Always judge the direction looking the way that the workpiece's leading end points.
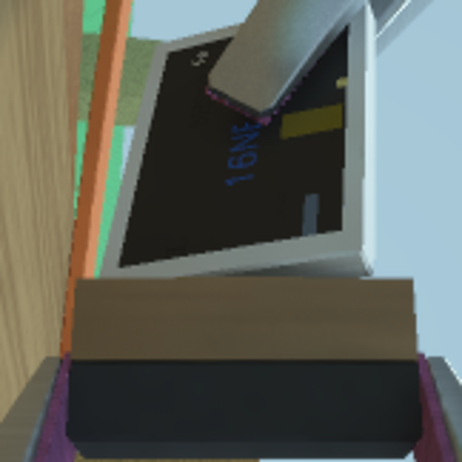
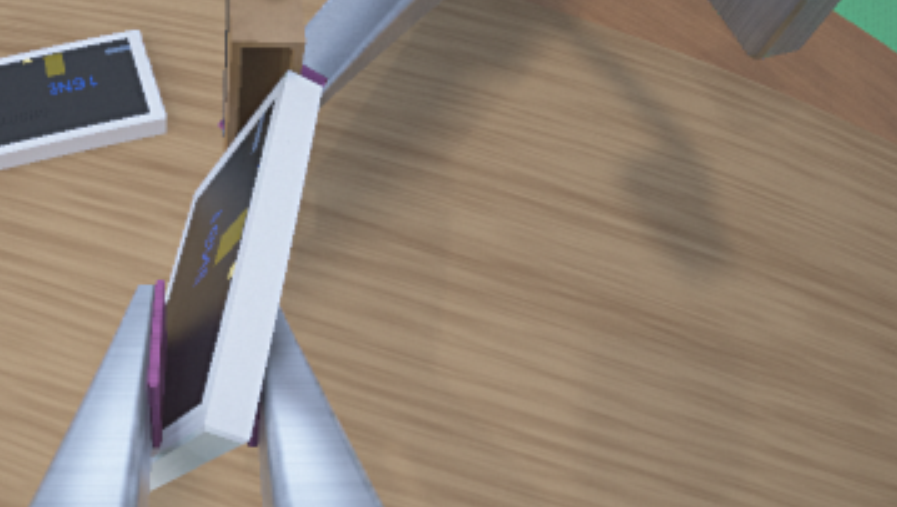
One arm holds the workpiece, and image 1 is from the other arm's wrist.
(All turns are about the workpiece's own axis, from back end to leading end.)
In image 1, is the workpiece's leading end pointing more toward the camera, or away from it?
toward
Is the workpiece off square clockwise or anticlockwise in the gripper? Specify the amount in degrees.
22 degrees clockwise
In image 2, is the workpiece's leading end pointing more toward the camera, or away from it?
away
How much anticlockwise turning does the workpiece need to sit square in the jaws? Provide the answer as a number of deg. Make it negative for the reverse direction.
22
